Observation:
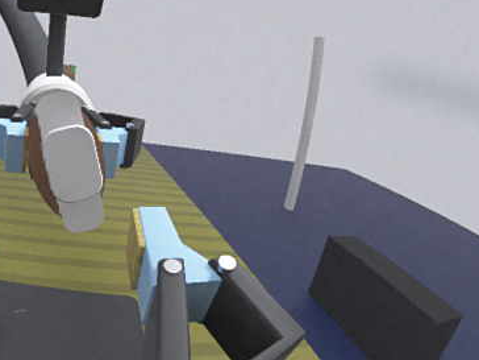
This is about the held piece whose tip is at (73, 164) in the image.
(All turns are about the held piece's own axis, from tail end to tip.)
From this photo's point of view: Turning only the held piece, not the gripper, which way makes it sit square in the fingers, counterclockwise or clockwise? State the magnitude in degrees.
clockwise, 17.7°
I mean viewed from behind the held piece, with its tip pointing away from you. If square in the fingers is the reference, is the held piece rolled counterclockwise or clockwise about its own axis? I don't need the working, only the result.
clockwise
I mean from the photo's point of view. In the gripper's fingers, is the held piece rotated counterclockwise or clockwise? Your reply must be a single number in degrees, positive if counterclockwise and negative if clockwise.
17.7
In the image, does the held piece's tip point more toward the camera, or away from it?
toward
